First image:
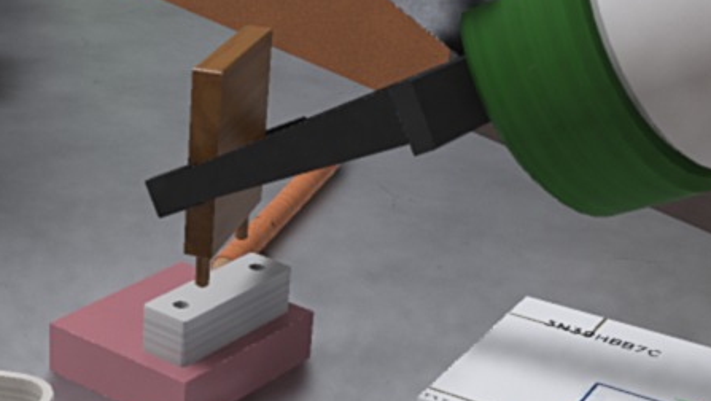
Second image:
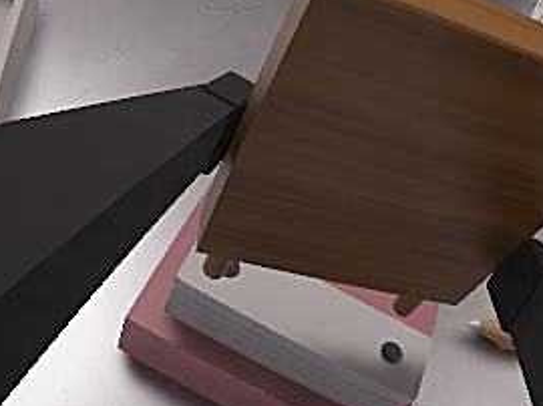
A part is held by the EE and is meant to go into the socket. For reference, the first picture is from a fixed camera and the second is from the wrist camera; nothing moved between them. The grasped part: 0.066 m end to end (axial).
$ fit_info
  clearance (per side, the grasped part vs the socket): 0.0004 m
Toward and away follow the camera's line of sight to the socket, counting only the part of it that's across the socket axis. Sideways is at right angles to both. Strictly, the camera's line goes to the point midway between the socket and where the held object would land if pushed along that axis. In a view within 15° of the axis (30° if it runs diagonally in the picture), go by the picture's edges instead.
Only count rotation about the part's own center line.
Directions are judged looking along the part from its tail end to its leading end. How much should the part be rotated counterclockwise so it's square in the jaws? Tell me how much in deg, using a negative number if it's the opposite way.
-18
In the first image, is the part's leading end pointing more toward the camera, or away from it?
Away
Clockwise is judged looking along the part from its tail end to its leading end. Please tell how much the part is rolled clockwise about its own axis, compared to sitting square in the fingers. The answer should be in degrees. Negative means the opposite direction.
-18
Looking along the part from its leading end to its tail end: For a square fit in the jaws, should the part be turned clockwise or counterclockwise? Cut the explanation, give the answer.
Counterclockwise
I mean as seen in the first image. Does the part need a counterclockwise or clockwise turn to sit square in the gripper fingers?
Clockwise
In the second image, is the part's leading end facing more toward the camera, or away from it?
Away
